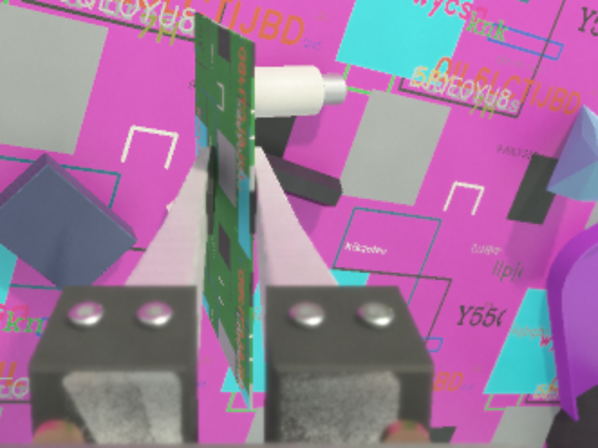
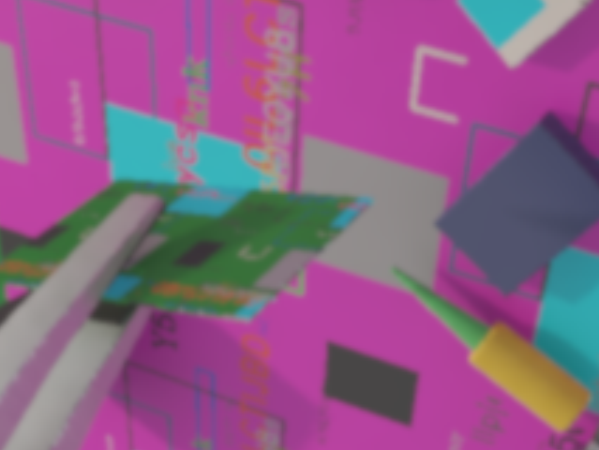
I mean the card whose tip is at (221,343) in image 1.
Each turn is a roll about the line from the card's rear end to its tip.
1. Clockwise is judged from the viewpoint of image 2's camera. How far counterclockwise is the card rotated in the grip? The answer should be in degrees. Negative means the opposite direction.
-15.5
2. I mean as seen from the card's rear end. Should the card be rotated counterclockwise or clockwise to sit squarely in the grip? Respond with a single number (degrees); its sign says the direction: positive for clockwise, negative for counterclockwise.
+15.5
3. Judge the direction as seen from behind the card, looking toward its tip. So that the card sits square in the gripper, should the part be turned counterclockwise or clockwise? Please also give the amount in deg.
15.5° clockwise
